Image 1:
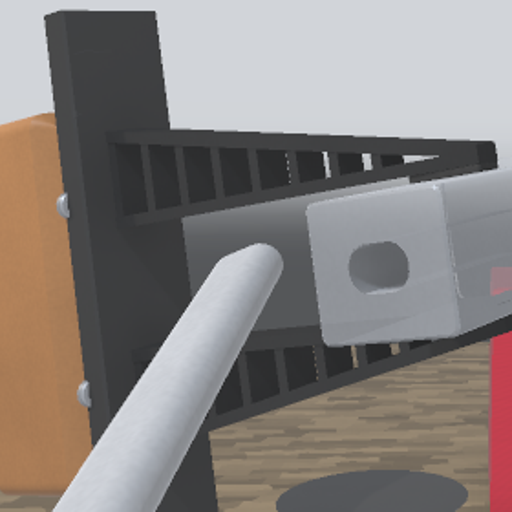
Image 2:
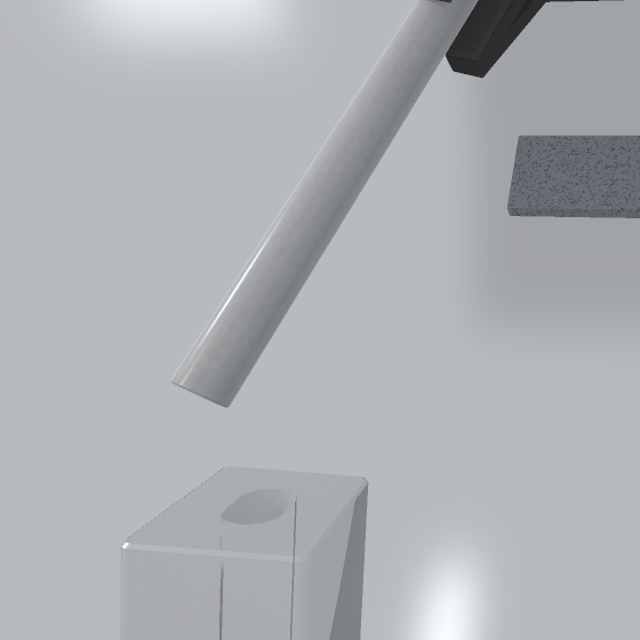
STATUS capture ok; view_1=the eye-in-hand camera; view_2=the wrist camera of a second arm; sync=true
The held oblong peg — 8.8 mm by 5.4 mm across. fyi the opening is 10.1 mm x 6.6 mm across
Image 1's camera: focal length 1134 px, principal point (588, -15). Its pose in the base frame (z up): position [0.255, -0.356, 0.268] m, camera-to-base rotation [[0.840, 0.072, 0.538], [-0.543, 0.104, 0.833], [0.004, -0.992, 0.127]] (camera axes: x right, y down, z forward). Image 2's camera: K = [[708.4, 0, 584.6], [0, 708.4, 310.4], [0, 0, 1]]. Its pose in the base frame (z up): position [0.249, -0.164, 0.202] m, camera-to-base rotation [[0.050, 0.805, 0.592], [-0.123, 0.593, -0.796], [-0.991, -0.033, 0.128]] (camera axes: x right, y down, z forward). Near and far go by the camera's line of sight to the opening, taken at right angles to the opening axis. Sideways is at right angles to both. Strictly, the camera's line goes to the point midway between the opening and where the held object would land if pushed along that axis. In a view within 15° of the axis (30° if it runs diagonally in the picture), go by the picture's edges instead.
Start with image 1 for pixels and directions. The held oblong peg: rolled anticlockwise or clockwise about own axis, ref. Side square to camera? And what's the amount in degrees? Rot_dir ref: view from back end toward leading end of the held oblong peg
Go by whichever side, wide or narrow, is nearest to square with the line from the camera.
clockwise, 35°
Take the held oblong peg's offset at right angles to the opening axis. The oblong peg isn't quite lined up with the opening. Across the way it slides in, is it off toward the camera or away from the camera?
away
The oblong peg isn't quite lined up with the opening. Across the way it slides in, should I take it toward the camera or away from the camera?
toward
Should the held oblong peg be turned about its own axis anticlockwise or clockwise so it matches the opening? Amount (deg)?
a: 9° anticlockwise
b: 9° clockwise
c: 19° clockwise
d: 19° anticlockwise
b
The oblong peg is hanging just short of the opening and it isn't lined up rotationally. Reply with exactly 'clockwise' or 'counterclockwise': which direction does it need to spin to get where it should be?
clockwise
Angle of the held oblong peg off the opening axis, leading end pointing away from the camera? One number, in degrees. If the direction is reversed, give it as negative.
24
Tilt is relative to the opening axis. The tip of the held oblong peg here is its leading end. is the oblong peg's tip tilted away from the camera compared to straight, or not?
yes
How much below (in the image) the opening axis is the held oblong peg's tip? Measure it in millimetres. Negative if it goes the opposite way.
-4.2
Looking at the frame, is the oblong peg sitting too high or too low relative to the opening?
Too high
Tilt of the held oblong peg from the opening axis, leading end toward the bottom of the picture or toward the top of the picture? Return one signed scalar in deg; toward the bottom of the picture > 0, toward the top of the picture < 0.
-22
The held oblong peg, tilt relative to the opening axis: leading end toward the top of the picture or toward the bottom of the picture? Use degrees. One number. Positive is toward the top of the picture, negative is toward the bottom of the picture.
22
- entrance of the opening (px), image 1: (378, 268)
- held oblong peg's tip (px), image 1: (249, 268)
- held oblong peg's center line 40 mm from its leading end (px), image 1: (129, 469)
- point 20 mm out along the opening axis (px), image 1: (270, 299)
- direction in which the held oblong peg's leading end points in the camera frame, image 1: [-0.03, -0.20, 0.98]
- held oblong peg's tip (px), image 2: (199, 395)
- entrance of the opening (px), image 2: (260, 505)
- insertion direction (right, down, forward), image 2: [-0.09, 0.99, 0.14]
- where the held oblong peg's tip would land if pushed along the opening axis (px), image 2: (197, 532)
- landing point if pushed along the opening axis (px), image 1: (330, 248)
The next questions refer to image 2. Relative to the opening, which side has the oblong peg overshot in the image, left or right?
Left
